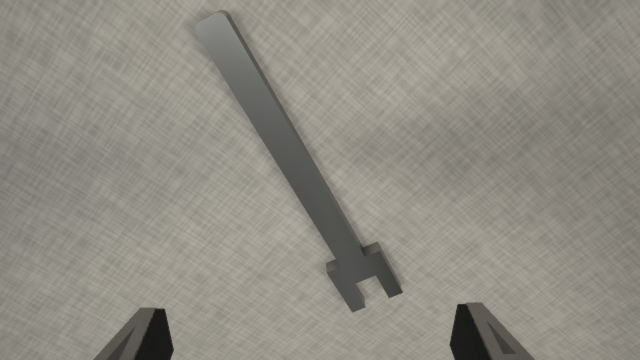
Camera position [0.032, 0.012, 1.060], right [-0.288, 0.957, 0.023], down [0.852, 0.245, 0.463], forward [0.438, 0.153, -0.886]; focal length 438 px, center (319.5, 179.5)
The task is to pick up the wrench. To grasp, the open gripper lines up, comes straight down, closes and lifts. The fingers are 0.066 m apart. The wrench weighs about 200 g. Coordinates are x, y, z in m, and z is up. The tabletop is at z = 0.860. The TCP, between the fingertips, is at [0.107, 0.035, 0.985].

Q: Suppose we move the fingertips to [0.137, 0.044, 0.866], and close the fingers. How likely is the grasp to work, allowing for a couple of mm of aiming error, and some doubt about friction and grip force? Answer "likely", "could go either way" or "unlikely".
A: could go either way

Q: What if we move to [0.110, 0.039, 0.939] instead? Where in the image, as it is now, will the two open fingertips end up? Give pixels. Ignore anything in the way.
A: [220, 232] and [419, 230]

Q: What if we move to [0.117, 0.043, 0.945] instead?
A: [226, 264] and [428, 261]
